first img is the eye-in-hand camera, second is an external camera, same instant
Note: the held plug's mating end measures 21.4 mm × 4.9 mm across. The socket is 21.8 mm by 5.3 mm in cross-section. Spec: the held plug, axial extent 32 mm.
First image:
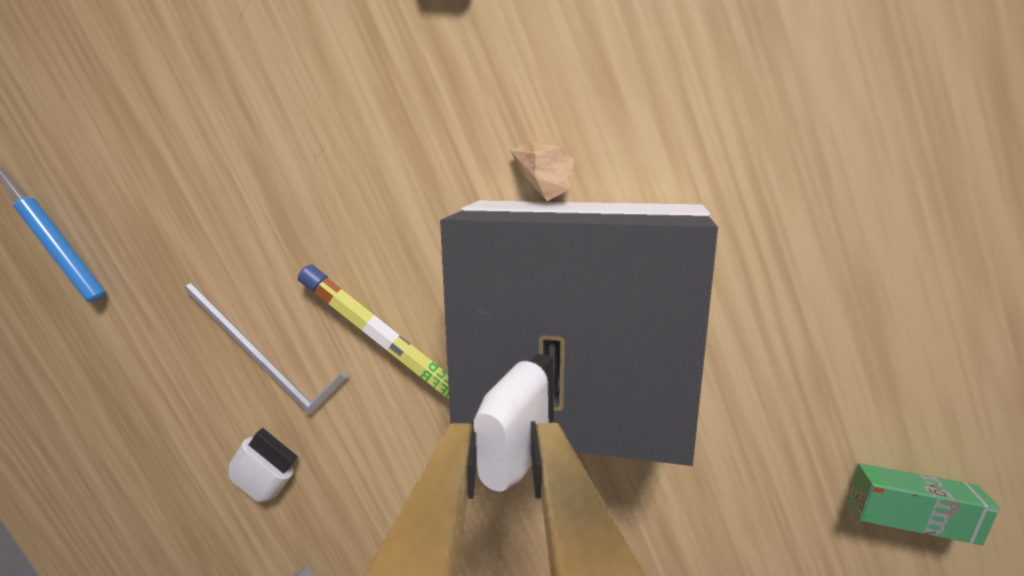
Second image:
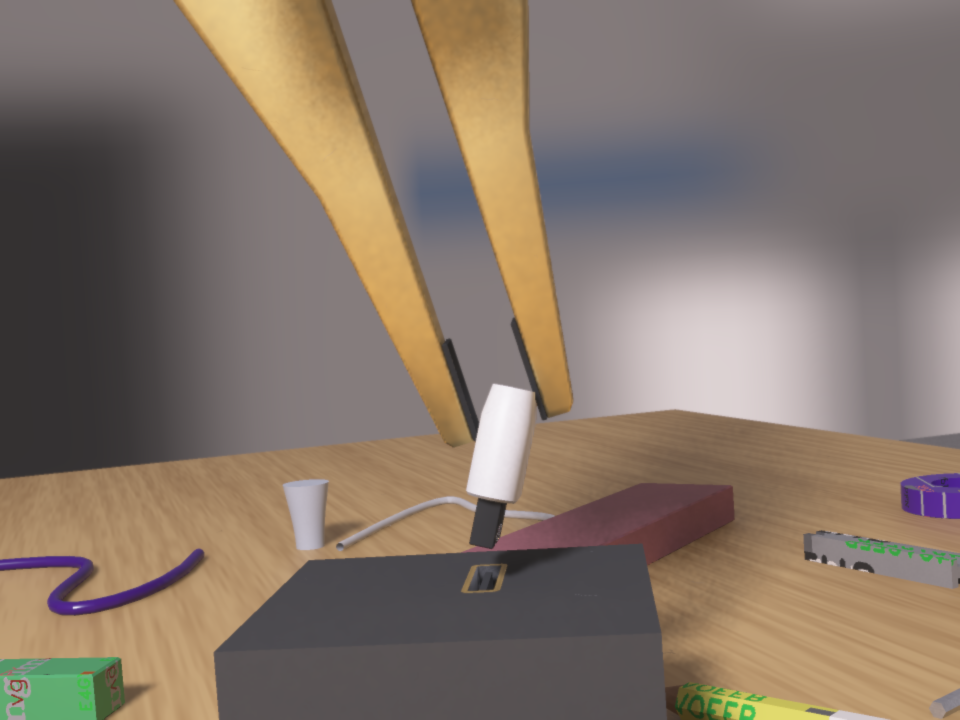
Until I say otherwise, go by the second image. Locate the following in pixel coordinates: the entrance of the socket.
[485, 577]

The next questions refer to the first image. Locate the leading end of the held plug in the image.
[546, 387]

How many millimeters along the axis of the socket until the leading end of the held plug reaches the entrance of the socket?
7 mm

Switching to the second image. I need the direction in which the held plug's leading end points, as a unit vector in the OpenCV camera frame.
[-0.20, 0.98, -0.02]

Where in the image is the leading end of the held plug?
[484, 541]

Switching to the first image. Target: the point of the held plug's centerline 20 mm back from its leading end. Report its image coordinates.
[513, 426]

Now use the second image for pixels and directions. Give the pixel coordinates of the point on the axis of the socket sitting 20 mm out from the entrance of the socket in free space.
[478, 480]

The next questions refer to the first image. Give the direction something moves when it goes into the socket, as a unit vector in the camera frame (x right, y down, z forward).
[0.23, -0.29, 0.93]

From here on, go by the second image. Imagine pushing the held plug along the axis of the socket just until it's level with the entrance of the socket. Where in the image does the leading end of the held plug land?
[487, 576]

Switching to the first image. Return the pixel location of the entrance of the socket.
[551, 373]

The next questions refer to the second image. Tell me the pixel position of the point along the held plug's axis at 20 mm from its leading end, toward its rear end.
[504, 444]

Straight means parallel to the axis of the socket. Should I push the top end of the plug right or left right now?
Left

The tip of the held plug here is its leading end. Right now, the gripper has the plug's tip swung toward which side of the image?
Left

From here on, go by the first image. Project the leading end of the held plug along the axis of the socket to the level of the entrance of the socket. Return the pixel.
[550, 376]

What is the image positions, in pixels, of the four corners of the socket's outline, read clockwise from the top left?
[542, 339], [560, 340], [559, 407], [542, 405]

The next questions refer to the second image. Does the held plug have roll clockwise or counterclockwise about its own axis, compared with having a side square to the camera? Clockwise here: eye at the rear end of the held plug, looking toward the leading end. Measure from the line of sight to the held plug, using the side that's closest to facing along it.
clockwise

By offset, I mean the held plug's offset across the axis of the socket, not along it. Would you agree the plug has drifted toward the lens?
No

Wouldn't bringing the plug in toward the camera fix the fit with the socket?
Yes

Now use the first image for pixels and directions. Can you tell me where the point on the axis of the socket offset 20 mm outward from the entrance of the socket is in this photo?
[539, 406]

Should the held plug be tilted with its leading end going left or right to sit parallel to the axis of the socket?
left

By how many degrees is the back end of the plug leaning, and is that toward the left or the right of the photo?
12°, toward the left.
